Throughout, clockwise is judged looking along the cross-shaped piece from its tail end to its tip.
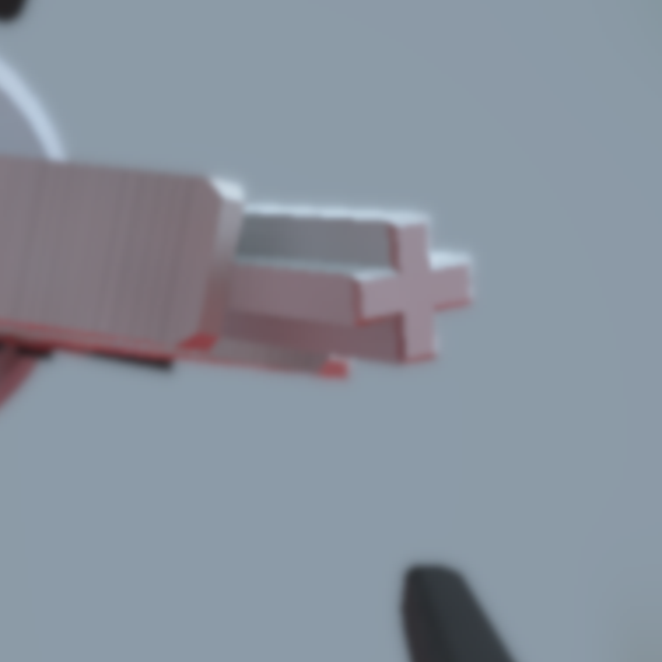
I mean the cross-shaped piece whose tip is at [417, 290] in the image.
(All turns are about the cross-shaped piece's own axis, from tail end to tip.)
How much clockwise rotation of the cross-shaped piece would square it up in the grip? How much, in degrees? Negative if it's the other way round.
-18.7
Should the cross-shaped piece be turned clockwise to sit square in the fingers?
No
